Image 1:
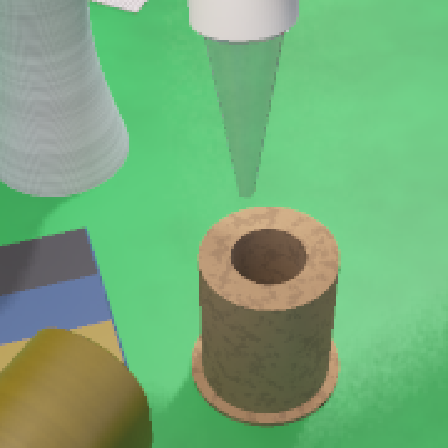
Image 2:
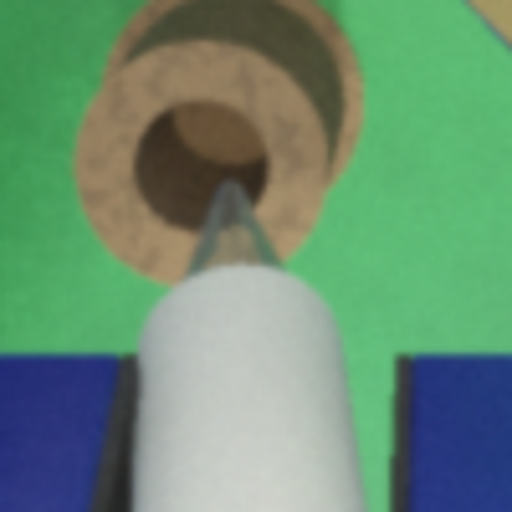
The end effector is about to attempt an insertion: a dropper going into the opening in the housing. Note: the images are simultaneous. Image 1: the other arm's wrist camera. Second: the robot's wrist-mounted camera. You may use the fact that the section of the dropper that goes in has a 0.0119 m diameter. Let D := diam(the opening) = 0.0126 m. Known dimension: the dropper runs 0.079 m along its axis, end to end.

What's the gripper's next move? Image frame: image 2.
Tilt the dropper's back end 7 degrees left and 11 degrees up in the image, pivoting on its leading end. Move the dropper 4 mm left and 1 mm down in the image. Then slide it straight in.
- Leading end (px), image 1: (246, 193)
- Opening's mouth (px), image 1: (268, 256)
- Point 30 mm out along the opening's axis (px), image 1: (273, 116)
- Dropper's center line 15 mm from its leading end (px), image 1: (245, 107)
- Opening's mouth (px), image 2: (201, 166)
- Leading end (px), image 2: (230, 195)
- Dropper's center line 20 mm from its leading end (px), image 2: (236, 302)
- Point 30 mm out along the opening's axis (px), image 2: (159, 254)
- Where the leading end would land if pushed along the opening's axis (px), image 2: (244, 159)
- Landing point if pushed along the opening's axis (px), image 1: (245, 250)
